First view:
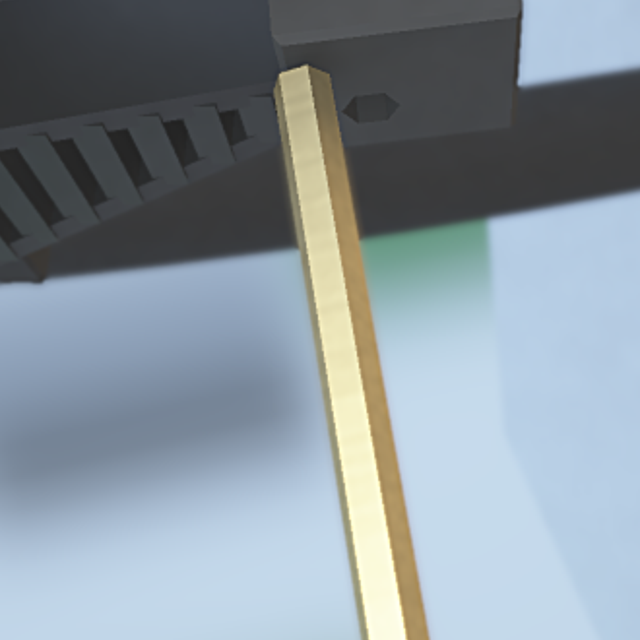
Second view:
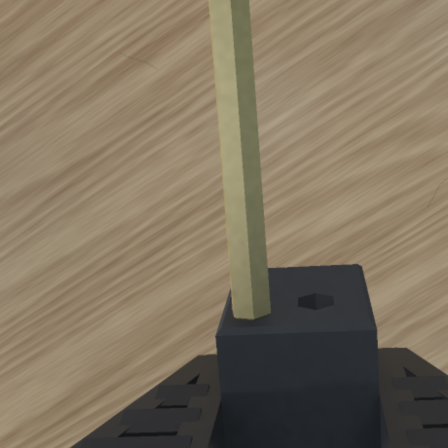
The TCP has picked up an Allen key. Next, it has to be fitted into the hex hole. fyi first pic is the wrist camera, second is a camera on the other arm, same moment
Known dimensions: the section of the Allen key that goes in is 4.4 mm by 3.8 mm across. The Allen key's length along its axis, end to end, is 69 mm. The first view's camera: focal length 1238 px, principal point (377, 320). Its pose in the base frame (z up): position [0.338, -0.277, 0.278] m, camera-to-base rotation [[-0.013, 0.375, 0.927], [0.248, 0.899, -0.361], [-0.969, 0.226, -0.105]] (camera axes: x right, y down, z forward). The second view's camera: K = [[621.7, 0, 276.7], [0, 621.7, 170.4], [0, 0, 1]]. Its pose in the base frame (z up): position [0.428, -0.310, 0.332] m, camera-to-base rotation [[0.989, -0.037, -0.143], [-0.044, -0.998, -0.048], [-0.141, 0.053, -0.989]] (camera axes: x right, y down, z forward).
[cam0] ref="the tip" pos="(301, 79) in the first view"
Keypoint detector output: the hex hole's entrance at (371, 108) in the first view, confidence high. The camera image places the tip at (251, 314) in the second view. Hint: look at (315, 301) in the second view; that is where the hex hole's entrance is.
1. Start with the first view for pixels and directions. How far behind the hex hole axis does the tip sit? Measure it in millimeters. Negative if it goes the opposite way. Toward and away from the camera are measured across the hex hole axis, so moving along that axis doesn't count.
-6.4
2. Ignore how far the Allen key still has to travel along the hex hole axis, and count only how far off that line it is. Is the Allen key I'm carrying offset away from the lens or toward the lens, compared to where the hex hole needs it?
It's offset toward the lens.
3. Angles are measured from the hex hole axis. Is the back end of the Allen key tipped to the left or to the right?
right
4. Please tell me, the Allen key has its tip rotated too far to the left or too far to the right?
Too far to the left.
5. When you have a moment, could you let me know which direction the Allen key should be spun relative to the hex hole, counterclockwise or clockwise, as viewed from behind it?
Clockwise
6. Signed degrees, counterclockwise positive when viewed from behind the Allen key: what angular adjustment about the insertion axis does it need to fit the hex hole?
-12
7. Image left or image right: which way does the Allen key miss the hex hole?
Image left
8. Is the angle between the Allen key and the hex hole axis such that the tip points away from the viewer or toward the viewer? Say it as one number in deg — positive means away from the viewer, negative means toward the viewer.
0
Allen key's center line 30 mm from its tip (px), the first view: (366, 469)
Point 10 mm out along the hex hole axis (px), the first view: (383, 221)
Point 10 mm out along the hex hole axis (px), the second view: (310, 214)
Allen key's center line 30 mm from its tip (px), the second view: (230, 20)
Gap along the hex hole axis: 0.9 mm
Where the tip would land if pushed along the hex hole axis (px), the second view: (252, 322)
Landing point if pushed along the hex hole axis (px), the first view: (300, 68)
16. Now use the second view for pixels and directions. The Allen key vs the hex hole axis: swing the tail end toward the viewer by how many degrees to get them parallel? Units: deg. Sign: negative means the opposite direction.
4
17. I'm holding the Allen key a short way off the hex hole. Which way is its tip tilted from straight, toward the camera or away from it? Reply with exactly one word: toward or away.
toward
